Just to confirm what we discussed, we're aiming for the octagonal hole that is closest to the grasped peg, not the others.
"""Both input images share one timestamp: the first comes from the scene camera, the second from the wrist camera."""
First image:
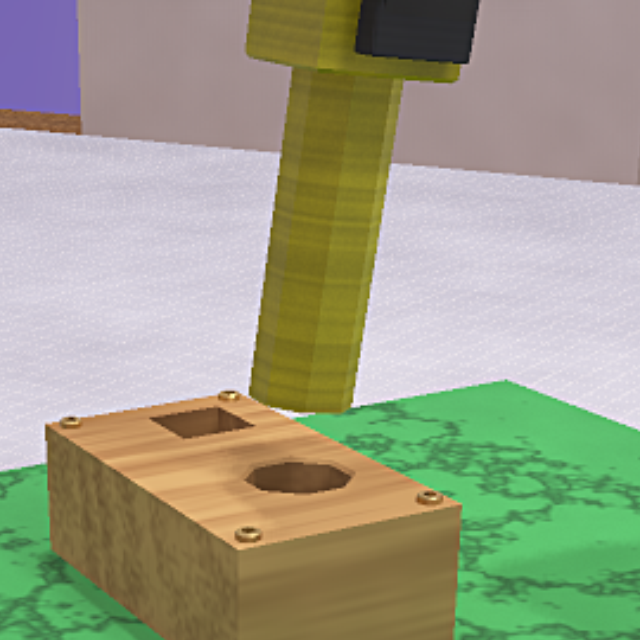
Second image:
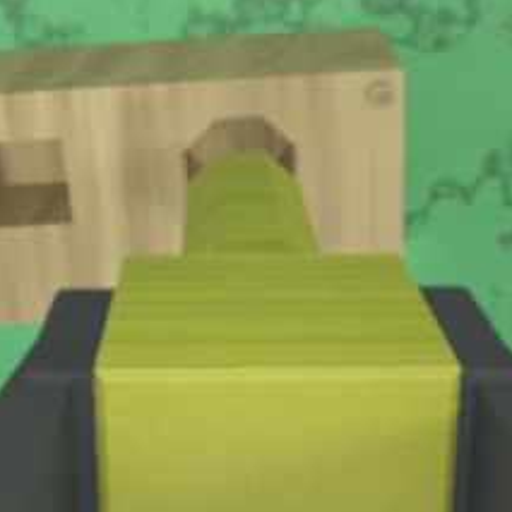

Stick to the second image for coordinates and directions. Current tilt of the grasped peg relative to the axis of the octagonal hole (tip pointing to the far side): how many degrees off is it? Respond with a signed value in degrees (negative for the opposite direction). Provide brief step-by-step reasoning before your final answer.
Tip at (243, 205)
50 mm back along its center line: (252, 296)
If it were straight, that would be at (251, 334)
The difference has a component of 36.3 px to the near side
At about 5.15 px/mm, that's 36.3 / 5.15 = 7.0 mm
Its back end leans asin(7.0 / 50) = 8° that way, so its tip points to the far side
So: +8

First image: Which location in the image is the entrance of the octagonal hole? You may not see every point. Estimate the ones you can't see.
(297, 475)

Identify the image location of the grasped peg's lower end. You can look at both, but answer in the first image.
(300, 401)

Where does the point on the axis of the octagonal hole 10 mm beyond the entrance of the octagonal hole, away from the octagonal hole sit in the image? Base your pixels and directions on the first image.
(298, 436)

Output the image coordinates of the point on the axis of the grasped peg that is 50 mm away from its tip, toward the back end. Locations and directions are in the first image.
(330, 193)

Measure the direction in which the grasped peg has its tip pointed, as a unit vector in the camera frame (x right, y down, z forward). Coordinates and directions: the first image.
[-0.10, 0.91, 0.40]

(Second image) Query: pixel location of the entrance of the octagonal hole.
(240, 171)

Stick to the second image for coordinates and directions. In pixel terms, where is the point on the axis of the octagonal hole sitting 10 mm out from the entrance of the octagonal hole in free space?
(241, 188)

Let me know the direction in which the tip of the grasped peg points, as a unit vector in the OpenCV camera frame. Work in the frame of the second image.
[-0.01, -0.24, 0.97]

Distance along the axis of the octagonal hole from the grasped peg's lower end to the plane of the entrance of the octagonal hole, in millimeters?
19.0 mm

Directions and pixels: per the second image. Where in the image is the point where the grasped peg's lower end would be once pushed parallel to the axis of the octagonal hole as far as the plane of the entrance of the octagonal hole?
(240, 170)

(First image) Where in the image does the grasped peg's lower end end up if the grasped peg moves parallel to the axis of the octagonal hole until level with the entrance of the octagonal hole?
(298, 475)

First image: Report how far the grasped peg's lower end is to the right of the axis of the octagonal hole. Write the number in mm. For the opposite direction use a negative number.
+0.2
